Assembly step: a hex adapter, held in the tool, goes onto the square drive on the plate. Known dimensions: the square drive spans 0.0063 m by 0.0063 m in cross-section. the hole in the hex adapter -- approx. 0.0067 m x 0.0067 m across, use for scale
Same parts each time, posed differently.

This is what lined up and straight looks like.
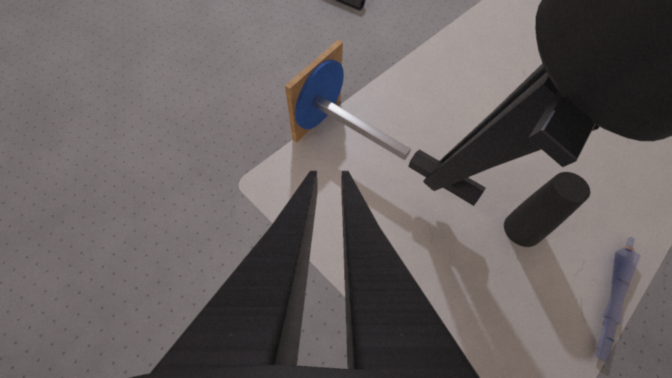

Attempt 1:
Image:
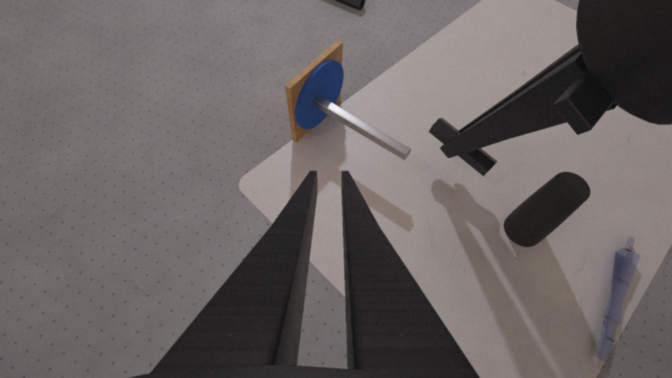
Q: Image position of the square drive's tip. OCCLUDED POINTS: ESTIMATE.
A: (408, 154)
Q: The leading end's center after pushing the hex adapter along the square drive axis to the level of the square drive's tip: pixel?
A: (433, 123)
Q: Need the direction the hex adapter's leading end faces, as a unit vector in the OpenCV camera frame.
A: [-0.71, -0.66, 0.24]
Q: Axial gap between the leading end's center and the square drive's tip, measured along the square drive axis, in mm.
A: 1.2 mm

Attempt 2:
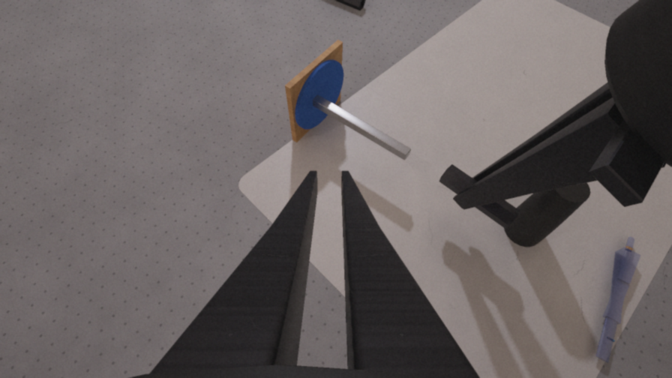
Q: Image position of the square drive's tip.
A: (408, 154)
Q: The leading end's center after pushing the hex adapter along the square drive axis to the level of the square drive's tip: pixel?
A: (409, 151)
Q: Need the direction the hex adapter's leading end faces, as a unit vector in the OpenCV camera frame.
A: [-0.74, -0.60, 0.32]
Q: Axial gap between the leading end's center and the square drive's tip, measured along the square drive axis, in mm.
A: 25.9 mm

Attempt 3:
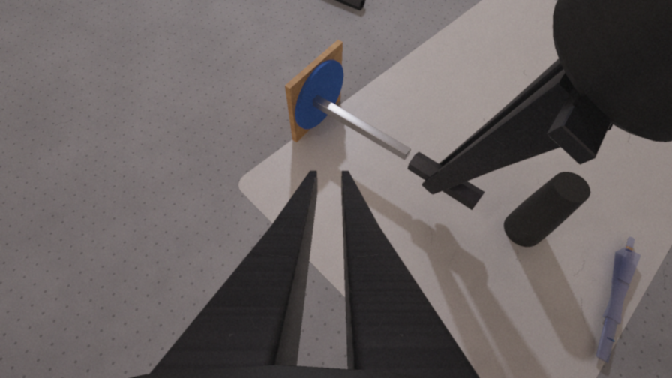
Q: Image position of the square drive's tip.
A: (408, 154)
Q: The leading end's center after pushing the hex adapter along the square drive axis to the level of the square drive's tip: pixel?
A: (406, 156)
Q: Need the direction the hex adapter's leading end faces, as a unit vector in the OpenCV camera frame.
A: [-0.78, -0.55, 0.30]
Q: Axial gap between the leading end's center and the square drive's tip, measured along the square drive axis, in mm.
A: 4.6 mm

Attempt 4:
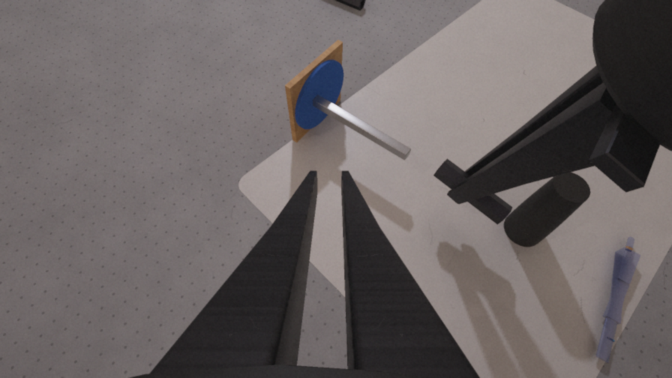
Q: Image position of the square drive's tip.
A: (408, 154)
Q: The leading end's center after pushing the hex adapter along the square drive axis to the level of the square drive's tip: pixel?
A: (409, 149)
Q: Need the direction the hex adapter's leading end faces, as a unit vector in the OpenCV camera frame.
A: [-0.75, -0.63, 0.23]
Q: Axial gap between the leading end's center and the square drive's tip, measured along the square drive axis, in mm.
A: 21.6 mm

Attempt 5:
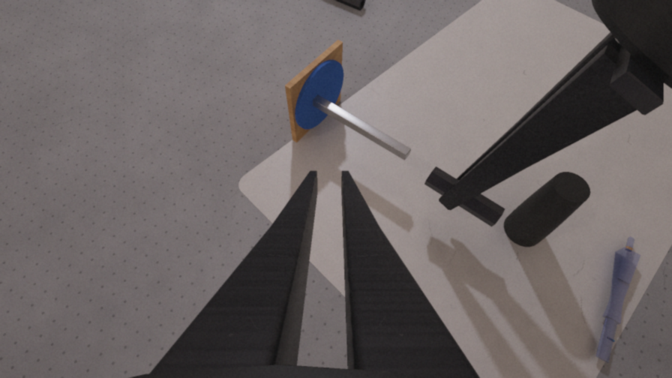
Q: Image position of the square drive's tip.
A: (408, 154)
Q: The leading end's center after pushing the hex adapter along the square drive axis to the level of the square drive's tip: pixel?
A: (403, 159)
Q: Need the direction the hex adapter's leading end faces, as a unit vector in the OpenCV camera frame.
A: [-0.80, -0.55, 0.25]
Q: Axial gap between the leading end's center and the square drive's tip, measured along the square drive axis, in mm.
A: 19.0 mm

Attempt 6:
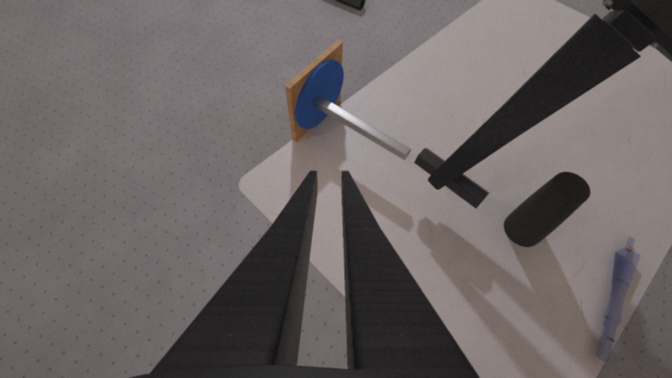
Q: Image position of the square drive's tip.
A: (408, 154)
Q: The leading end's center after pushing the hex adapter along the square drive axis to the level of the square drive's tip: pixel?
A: (411, 149)
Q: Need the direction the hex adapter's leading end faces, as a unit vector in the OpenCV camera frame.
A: [-0.72, -0.61, 0.34]
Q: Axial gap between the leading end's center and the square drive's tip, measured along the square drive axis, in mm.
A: 6.8 mm

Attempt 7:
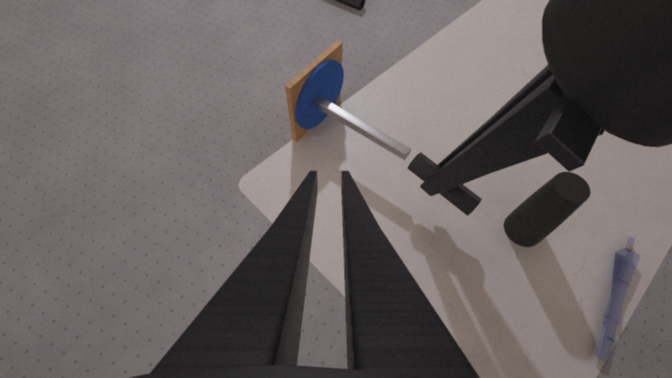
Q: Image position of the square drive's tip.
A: (408, 154)
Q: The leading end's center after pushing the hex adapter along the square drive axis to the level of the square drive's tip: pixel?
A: (406, 155)
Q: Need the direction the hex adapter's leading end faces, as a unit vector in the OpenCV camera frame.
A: [-0.74, -0.63, 0.22]
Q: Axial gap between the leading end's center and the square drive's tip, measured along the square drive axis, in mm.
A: 5.4 mm
